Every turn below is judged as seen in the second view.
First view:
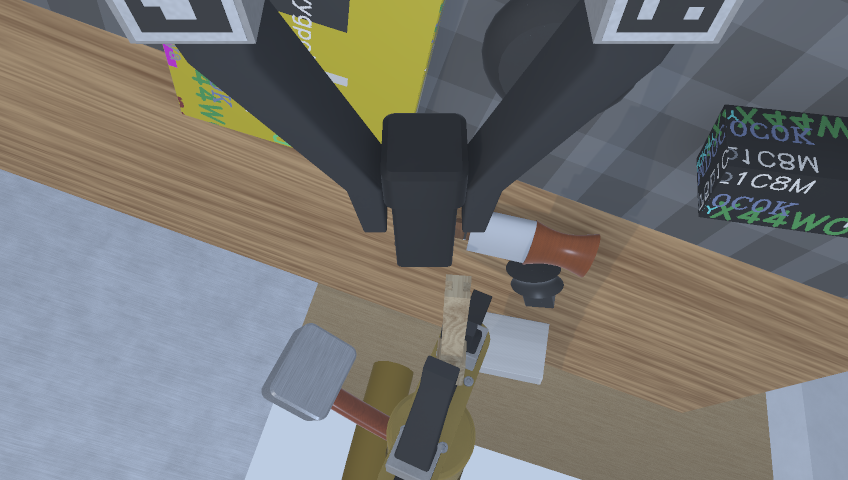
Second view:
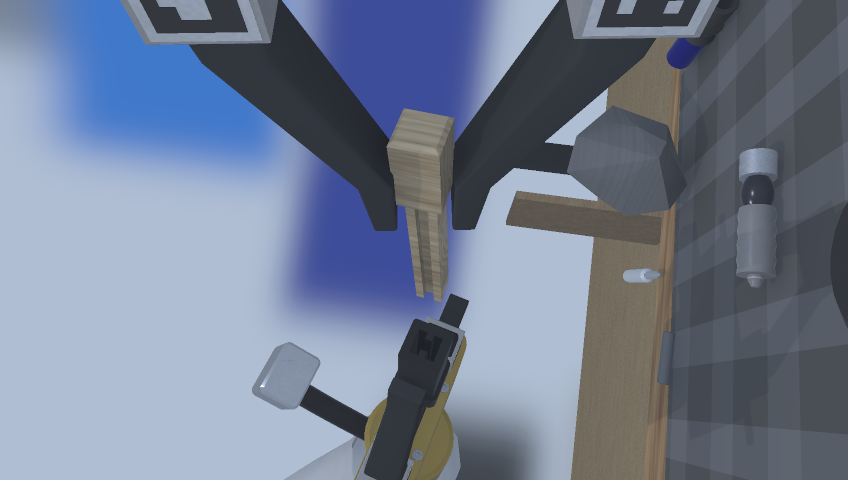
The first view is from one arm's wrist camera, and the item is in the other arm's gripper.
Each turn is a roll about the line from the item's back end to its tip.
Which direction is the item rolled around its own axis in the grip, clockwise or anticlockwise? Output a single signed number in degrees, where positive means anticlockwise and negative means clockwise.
-17.8
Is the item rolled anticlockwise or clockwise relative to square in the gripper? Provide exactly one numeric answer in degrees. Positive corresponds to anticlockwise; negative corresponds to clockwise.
-17.8
